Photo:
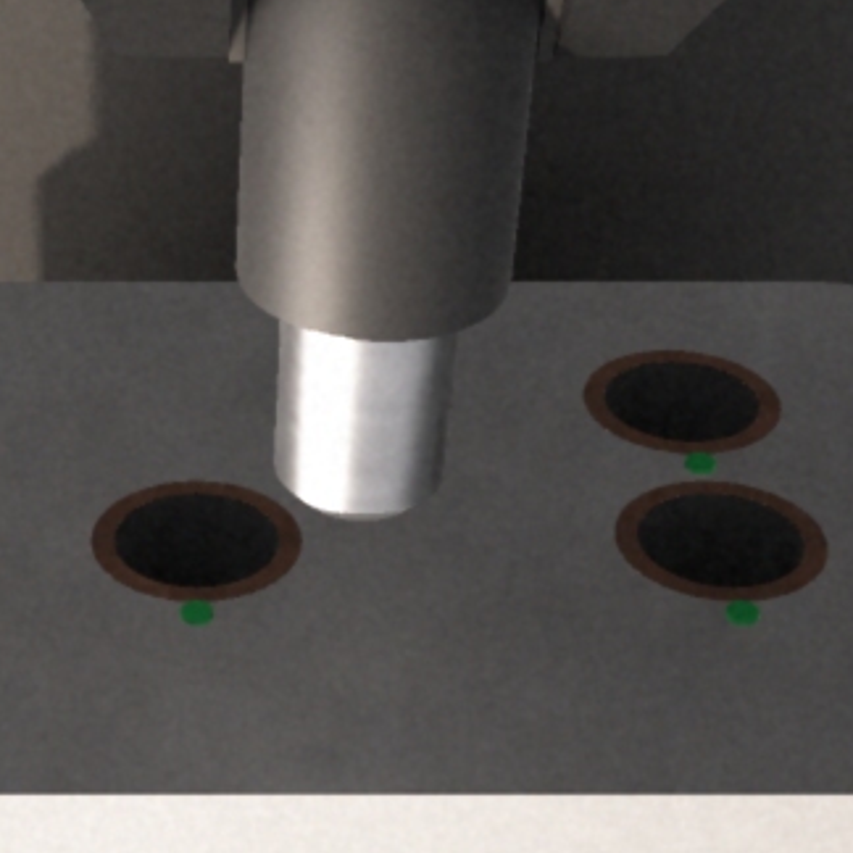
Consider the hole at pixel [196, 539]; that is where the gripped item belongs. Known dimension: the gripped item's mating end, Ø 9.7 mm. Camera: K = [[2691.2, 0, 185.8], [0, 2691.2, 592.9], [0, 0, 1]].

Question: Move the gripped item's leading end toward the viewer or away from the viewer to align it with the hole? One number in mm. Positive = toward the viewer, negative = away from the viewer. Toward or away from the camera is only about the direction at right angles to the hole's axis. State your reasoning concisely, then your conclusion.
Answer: Tip at [357, 486], hole at [196, 539]
Gap along the axis ≈ 10.9 mm
Pushed straight in, it lands at [351, 639]
Its miss has a component of 96.1 px toward the viewer
Scale that way ≈ 9.58 px/mm
Offset = 96.1 / 9.58 = 10.0 mm
Answer: -10.0
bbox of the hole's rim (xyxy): [114, 494, 279, 587]
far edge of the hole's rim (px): [199, 493]
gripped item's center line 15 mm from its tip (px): [374, 255]
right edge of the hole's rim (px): [279, 541]
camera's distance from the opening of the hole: 16.9 cm
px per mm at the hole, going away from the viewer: 9.1
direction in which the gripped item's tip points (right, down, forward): [-0.02, 0.81, 0.59]
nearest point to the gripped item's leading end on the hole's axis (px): [197, 391]
